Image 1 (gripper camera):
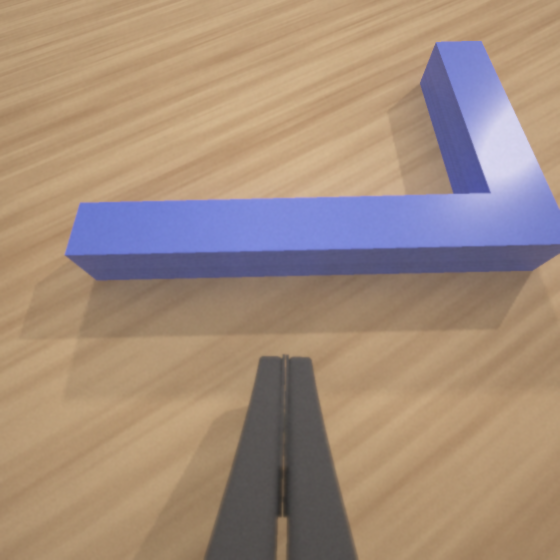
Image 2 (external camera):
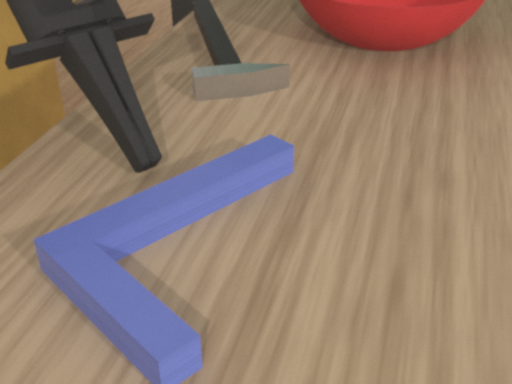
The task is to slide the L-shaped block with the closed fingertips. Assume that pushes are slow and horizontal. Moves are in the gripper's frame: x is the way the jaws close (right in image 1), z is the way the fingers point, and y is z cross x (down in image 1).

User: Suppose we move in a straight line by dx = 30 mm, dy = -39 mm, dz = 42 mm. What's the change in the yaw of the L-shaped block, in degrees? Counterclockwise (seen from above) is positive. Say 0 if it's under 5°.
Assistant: 0

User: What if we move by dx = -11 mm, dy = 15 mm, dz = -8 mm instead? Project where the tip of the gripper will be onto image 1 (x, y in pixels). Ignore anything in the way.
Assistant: (247, 430)

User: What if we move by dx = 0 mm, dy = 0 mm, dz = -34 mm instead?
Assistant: (283, 475)

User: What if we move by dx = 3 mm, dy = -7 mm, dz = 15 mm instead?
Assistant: (293, 329)

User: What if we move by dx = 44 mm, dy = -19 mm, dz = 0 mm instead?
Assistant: (438, 326)
